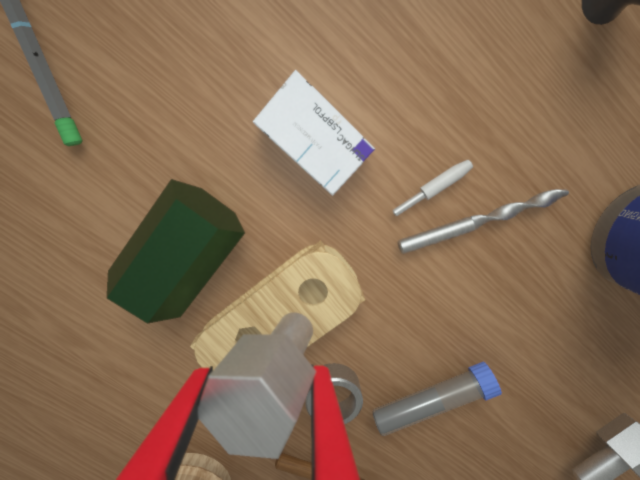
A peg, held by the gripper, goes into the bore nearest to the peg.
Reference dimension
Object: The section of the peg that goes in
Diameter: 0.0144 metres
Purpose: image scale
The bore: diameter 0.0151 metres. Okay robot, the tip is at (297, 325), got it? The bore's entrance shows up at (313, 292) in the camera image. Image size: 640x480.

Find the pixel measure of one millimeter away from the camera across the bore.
1.8
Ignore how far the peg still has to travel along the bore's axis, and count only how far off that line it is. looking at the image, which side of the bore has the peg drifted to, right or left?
left
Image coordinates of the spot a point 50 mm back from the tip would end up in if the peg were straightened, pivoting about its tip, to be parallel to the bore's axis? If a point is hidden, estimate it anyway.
(291, 418)
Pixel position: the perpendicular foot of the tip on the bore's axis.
(313, 326)
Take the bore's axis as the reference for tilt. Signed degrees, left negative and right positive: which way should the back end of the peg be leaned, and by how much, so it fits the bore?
+15°
